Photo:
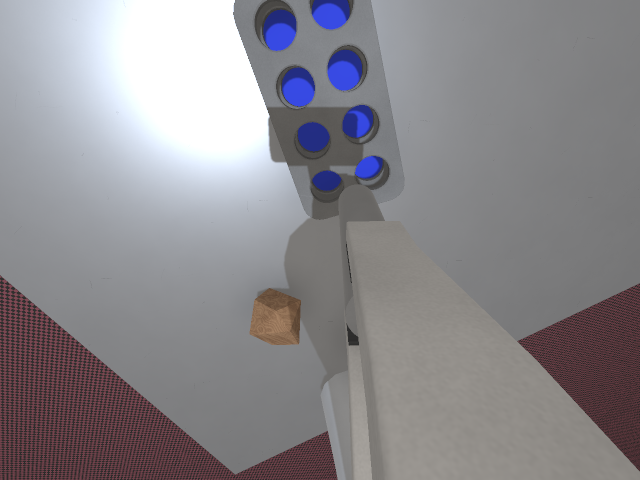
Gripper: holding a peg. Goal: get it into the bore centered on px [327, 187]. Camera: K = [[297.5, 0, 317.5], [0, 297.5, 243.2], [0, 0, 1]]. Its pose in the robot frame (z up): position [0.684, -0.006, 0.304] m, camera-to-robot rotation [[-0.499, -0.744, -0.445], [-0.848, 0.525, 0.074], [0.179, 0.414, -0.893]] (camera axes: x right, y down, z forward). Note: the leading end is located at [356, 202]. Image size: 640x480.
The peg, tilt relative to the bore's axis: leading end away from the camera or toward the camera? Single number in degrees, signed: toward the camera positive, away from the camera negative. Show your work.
Leading end at [356, 202]
30 mm back along its center line: [360, 217]
If it were straight, that would be at [361, 219]
The difference has a component of 2.4 px toward the camera
At about 1.49 px/mm, that's 2.4 / 1.49 = 1.6 mm
Its back end leans asin(1.6 / 30) = 3° that way, so its leading end points away from the camera
So: -3
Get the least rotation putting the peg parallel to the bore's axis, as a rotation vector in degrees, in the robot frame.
[0, -3, 1]
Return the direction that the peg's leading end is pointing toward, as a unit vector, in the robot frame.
[-0.10, -0.20, -0.98]
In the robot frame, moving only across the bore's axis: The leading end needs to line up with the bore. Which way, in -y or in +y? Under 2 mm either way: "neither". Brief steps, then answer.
Move right ≈ -20.0 mm, along [-0.34, -0.92, 0.21]
Move away from the camera ≈ -4.1 mm, along [-0.94, 0.34, -0.03]
y: -20.0 × -0.92 + -4.1 × 0.34 = 17.0 mm
So: +y
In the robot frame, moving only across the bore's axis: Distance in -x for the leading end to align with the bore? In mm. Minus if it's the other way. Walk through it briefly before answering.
Move right ≈ -20.0 mm, along [-0.34, -0.92, 0.21]
Move away from the camera ≈ -4.1 mm, along [-0.94, 0.34, -0.03]
x: -20.0 × -0.34 + -4.1 × -0.94 = 10.7 mm
So: -10.7
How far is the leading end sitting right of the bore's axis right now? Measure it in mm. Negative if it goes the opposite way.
+20.0
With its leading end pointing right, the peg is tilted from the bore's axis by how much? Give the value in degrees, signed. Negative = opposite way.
+1
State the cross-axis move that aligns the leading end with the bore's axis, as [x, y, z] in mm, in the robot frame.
[10.6, 17.0, -4.0]
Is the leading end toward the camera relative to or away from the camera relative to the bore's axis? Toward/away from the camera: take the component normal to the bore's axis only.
Away
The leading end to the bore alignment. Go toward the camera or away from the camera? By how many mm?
Toward, 4.1 mm
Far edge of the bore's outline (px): [329, 203]
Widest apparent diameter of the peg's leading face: 37 px
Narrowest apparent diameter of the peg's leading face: 34 px
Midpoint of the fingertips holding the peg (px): [369, 272]
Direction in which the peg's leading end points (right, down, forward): [0.04, -0.43, 0.90]
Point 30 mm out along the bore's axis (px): [327, 201]
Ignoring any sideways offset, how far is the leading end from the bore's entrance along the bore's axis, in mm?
Unclear at this size: probably 12 to 37 mm. A closer look would help.
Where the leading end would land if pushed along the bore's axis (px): [352, 188]
